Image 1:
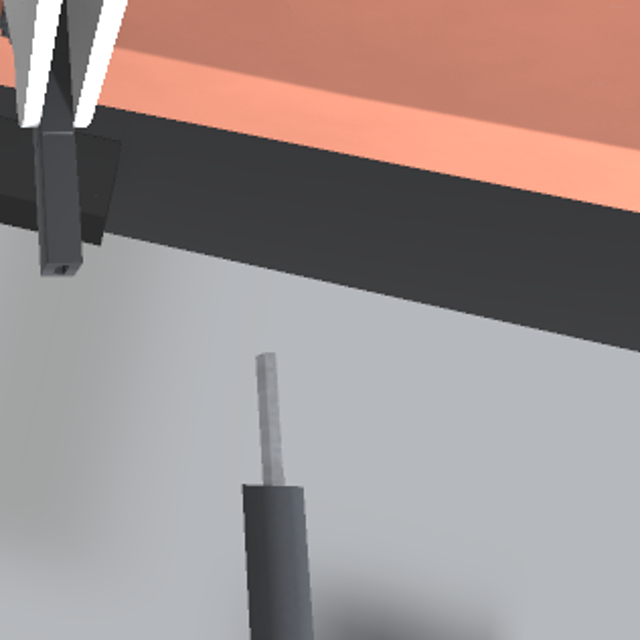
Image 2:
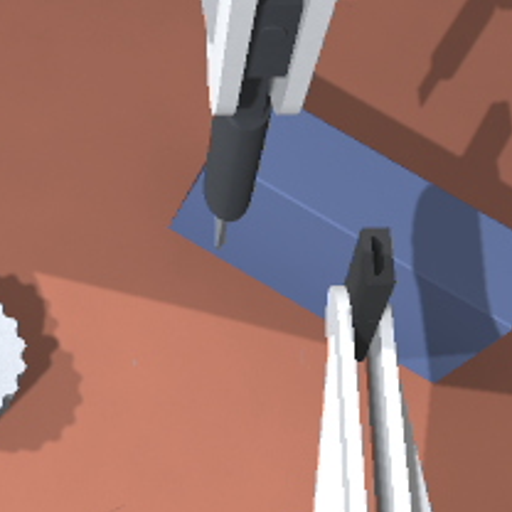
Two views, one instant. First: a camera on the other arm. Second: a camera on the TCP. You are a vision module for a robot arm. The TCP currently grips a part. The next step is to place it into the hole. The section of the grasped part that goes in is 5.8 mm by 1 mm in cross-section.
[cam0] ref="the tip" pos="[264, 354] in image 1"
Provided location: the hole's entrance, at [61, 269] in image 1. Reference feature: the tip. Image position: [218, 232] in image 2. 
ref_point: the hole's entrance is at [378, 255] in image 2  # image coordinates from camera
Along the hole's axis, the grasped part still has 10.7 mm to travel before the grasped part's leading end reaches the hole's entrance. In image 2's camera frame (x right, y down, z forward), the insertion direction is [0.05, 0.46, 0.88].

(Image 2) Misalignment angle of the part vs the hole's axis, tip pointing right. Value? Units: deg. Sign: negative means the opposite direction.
-3
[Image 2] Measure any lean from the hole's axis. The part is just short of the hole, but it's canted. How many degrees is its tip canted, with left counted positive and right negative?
+3°
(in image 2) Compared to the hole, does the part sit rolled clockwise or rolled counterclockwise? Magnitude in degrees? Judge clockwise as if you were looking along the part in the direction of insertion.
0 degrees
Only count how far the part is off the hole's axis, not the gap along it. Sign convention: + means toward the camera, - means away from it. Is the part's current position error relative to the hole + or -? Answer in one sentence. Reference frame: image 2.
The error is +.
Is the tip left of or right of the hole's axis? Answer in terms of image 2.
Left
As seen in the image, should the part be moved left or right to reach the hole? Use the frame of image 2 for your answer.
Right
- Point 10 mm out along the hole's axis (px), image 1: [65, 352]
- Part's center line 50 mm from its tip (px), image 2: [254, 44]
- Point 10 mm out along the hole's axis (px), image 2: [387, 228]
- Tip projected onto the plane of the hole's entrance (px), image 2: [217, 260]
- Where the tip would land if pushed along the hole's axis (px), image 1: [254, 265]
